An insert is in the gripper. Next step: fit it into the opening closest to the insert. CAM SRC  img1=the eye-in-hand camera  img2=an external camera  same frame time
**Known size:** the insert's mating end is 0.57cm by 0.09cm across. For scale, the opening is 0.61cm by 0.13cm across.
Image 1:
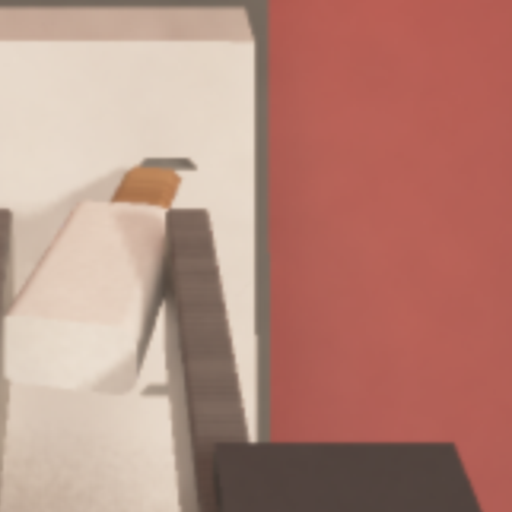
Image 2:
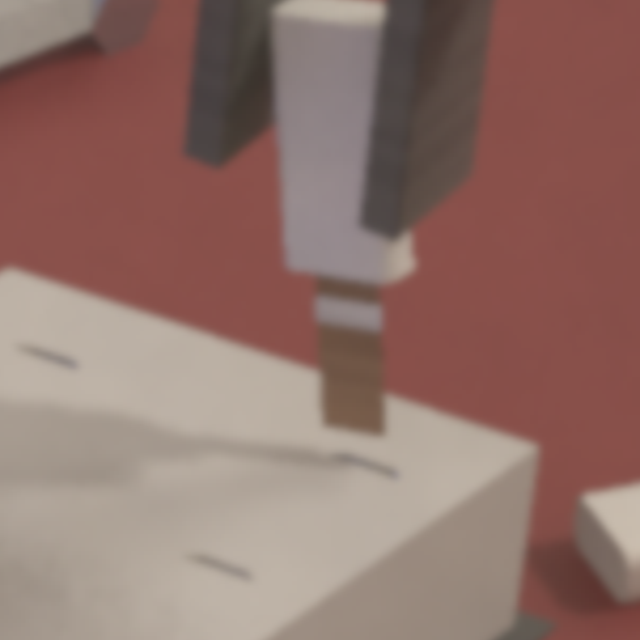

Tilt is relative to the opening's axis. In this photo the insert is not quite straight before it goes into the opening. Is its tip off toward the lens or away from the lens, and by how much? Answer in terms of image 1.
Toward the lens, 2°

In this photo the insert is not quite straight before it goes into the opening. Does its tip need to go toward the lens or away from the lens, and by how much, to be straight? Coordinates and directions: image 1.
Away from the lens, 2°

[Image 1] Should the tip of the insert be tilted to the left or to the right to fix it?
The tip should be tilted to the left.

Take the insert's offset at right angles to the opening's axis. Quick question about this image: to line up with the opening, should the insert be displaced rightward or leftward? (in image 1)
It should be displaced rightward.

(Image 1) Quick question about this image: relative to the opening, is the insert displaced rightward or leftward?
It's displaced leftward.

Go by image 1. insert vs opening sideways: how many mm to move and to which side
1.3 mm, right
